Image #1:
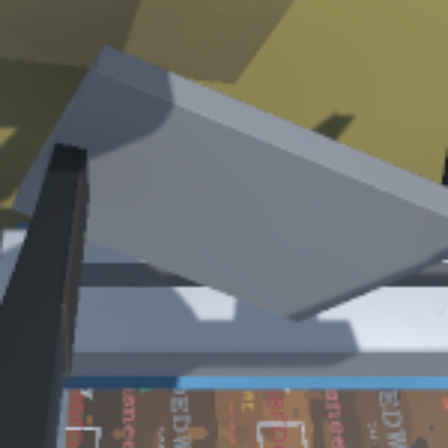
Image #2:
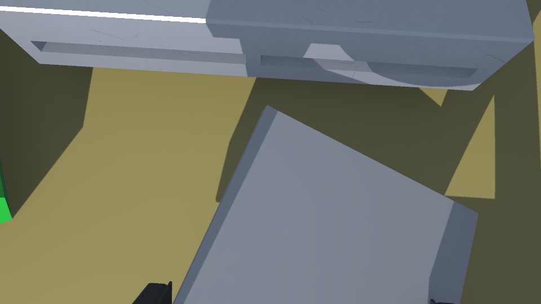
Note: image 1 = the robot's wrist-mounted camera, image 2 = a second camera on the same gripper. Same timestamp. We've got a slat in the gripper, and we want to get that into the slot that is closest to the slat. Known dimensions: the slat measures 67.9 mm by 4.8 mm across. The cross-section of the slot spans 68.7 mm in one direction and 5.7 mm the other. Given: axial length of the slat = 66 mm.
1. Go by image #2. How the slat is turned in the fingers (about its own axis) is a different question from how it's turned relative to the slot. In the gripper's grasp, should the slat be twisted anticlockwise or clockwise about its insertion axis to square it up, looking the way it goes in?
Anticlockwise
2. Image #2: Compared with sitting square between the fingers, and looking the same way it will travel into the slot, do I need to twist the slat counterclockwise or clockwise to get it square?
counterclockwise
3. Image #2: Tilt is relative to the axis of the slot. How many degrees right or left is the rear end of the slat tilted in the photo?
18° left.
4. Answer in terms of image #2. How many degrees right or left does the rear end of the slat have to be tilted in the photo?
18° right.
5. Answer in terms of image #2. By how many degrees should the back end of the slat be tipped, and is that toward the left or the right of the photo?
18°, toward the right.
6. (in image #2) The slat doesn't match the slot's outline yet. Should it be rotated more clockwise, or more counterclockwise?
It should be rotated more counterclockwise.
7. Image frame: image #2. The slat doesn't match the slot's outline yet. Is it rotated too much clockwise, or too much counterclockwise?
It's rotated too much clockwise.
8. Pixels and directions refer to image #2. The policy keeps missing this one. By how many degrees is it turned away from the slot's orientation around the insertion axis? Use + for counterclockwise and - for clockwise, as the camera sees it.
-15°
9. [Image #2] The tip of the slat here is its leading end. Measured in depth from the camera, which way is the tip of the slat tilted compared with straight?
Away from the camera
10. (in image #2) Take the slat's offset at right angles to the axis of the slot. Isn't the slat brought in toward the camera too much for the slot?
Yes
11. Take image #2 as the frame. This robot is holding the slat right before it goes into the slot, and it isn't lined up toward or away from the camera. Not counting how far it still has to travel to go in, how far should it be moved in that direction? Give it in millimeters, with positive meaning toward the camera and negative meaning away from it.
-4.0 mm
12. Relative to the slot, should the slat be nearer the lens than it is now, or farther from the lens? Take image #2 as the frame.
Farther
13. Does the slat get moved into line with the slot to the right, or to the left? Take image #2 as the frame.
left
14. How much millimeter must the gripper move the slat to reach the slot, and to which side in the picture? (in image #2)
0.7 mm to the left
